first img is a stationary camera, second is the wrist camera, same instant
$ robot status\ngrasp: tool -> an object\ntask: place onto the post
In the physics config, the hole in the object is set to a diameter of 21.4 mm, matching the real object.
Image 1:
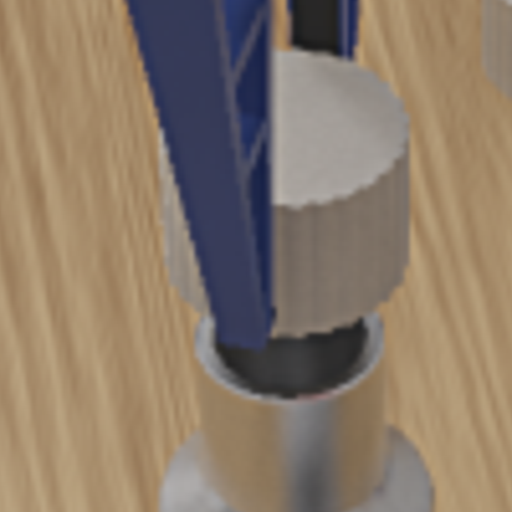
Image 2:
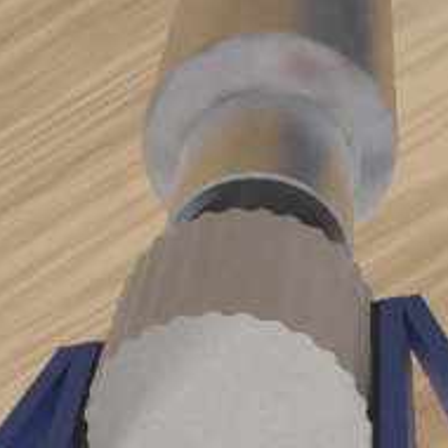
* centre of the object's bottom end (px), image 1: [286, 256]
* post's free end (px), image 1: [289, 334]
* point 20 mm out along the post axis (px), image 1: [283, 185]
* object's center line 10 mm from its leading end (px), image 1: [285, 178]
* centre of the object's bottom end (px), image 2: [248, 321]
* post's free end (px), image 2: [256, 259]
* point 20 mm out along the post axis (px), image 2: [242, 382]
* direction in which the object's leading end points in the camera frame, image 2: [0.04, -0.33, 0.94]
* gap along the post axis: 11 mm
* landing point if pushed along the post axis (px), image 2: [255, 259]
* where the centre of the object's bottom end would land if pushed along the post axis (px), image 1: [289, 334]

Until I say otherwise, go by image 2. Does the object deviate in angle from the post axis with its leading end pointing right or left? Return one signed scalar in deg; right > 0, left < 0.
2
